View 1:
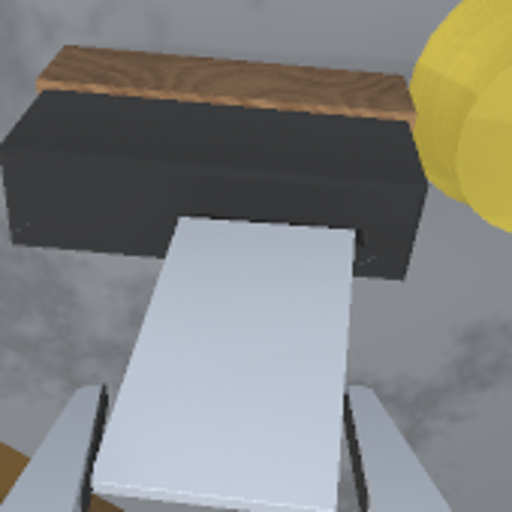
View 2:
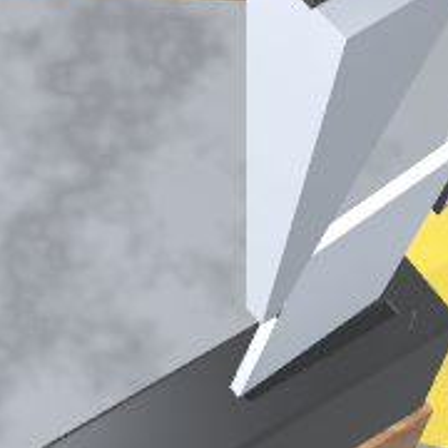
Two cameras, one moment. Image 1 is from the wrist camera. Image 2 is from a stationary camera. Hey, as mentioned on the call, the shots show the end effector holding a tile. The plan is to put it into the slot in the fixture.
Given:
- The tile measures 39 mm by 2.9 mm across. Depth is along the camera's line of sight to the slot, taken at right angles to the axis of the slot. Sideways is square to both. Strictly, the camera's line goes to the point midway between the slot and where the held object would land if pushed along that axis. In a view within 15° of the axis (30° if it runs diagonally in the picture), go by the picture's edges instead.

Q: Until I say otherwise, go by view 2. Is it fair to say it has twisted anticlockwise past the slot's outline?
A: Yes
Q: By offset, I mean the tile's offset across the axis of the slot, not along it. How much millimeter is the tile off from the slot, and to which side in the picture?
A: 3.2 mm to the left
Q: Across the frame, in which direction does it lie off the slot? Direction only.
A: left
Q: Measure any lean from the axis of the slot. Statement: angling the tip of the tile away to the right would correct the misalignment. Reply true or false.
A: true
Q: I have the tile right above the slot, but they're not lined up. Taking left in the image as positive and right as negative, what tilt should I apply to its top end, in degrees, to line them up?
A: 3°
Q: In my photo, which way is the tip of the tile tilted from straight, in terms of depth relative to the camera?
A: Away from the camera
